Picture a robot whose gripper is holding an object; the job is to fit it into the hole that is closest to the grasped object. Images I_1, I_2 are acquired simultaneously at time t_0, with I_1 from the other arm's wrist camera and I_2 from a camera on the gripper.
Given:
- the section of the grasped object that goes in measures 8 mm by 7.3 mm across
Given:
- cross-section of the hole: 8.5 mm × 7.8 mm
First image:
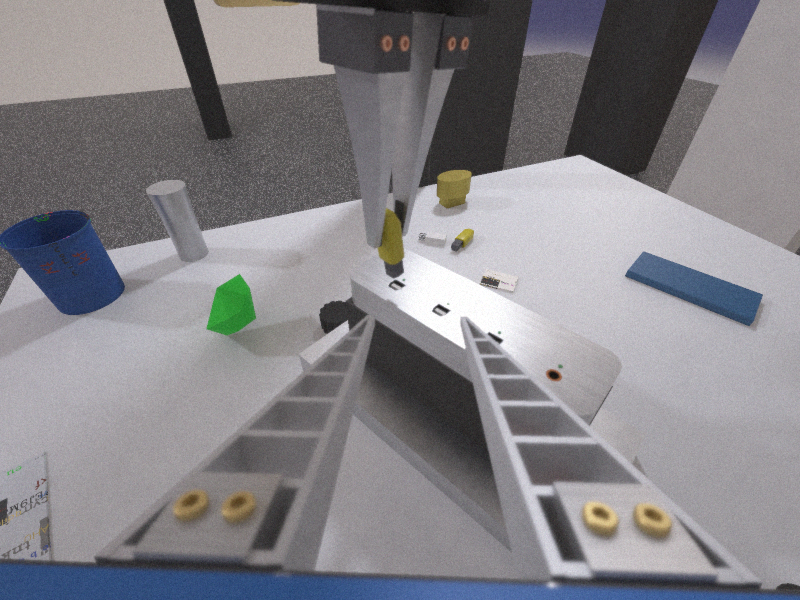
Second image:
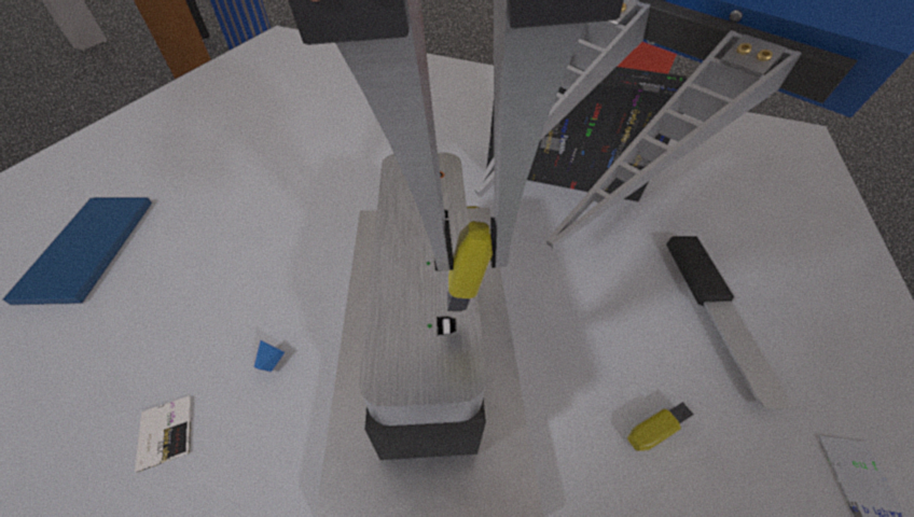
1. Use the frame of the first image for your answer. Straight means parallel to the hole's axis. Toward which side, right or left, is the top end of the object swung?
left

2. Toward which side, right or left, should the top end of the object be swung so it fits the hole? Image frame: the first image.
right

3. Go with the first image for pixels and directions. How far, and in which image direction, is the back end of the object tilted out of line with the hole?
6° to the left

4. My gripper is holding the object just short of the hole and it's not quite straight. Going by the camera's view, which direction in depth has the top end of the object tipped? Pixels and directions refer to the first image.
Toward the camera

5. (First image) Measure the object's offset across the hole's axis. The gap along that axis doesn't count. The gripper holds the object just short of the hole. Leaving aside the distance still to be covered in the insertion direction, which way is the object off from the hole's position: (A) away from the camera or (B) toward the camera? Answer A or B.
B

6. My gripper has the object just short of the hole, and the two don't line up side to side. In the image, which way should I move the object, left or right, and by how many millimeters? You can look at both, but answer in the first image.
Right, 0.9 mm

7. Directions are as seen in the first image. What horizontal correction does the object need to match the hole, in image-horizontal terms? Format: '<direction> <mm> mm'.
right 0.9 mm
